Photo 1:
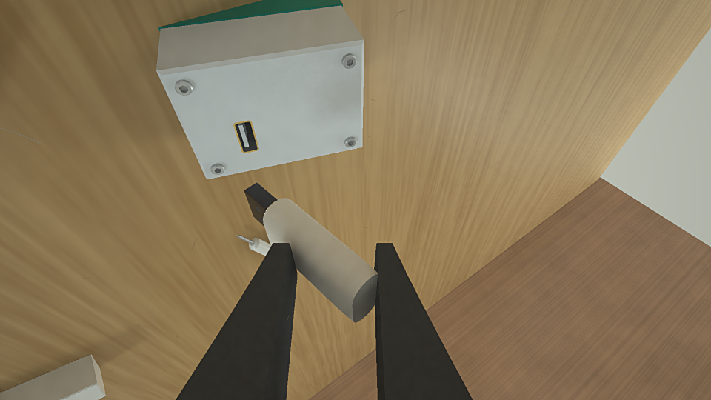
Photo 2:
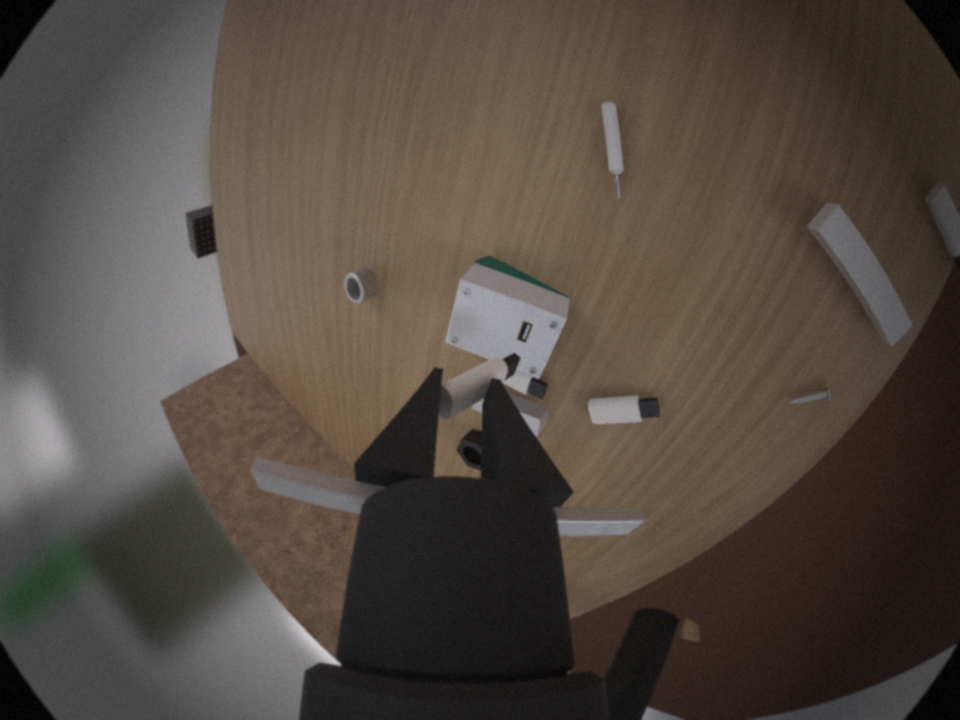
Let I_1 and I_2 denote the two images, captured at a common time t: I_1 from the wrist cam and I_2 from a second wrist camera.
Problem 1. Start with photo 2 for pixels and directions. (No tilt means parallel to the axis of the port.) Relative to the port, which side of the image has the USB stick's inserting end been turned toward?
Right
